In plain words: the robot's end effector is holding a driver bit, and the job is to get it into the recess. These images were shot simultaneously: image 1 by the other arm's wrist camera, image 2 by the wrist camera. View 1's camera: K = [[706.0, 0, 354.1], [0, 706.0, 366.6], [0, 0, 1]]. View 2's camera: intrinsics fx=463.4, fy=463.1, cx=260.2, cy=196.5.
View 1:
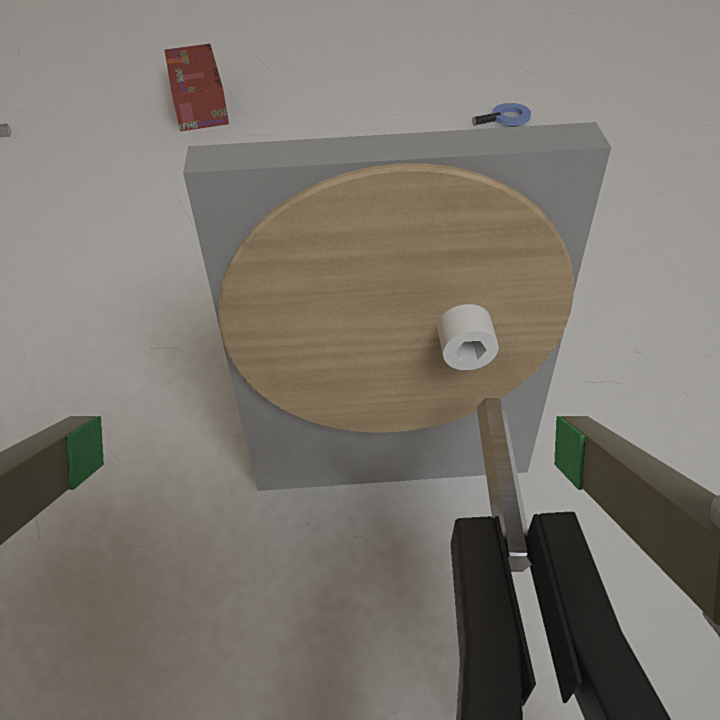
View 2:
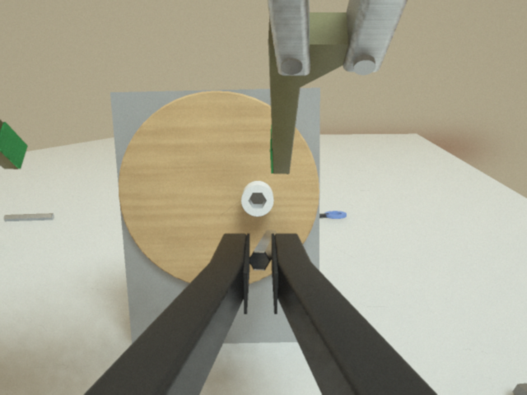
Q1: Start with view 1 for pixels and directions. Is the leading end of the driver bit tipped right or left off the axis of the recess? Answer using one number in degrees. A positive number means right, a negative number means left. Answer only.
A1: +3
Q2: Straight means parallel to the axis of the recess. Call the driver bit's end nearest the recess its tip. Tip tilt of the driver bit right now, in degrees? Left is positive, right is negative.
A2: -3°
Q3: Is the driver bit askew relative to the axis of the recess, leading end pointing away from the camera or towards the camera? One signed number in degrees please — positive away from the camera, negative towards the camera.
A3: +9
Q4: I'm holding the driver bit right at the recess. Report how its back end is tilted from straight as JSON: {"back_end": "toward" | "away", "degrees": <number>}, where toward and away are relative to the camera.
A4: {"back_end": "toward", "degrees": 9}
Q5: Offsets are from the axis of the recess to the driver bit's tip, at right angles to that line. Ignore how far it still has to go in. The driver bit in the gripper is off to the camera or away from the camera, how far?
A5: Away from the camera, 15.5 mm.
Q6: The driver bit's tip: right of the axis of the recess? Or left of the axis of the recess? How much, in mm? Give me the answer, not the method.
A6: 1.5 mm right
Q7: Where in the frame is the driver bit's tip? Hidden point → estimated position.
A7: (490, 406)
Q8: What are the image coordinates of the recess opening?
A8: (470, 351)
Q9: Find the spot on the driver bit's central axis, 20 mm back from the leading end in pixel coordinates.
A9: (499, 463)
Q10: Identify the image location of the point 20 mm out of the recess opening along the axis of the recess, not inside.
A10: (486, 413)
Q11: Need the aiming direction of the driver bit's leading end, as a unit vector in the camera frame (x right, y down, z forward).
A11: [0.04, -0.63, 0.78]
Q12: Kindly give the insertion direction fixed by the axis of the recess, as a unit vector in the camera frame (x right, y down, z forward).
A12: [-0.06, -0.73, 0.68]
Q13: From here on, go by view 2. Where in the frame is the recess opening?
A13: (257, 200)
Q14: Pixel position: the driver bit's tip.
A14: (271, 237)
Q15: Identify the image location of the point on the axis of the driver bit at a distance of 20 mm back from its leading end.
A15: (266, 245)
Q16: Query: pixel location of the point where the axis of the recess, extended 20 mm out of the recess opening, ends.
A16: (257, 211)
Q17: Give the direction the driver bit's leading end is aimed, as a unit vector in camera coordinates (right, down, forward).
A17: [0.10, -0.07, 0.99]
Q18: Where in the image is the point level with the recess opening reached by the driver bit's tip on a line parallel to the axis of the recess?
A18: (270, 233)
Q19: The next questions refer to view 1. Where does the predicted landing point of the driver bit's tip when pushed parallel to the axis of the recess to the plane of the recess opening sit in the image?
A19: (486, 388)
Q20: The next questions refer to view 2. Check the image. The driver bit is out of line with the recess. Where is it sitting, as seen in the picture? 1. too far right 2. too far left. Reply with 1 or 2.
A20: 1
